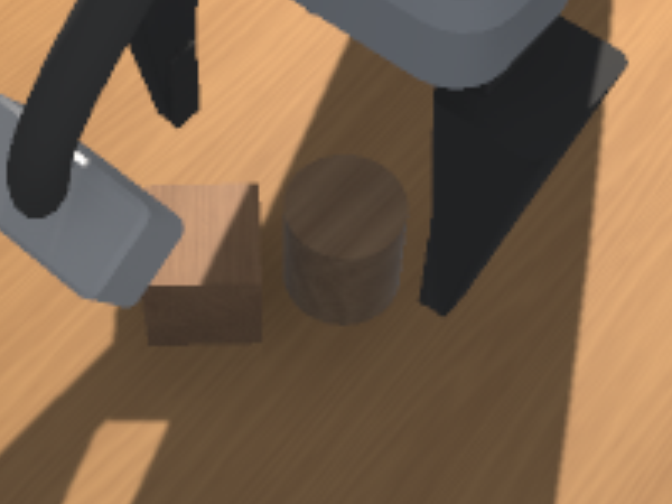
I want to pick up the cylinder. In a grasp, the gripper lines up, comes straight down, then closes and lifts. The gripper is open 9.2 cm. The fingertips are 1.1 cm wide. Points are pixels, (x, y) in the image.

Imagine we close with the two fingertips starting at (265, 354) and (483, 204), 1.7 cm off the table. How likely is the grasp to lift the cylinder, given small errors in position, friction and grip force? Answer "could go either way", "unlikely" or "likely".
could go either way
